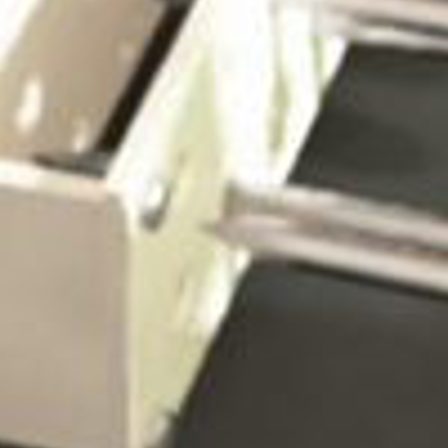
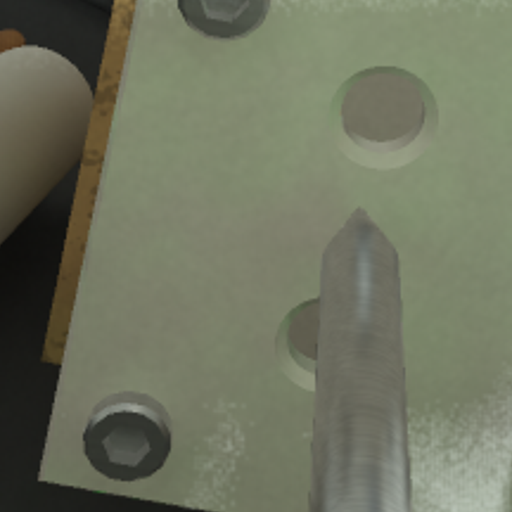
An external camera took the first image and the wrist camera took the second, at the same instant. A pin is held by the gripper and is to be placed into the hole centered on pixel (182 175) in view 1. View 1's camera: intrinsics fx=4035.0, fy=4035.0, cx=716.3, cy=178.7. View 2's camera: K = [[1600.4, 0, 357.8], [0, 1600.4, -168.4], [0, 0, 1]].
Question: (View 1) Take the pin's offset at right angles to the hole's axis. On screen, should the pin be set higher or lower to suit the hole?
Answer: higher
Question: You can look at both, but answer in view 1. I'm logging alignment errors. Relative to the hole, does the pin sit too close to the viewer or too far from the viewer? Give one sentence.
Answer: It sits too far from the viewer.
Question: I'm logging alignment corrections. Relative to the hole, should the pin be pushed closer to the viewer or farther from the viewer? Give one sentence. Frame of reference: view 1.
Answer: It should be pushed closer to the viewer.
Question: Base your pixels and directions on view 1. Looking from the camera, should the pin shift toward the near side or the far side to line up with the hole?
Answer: Near side
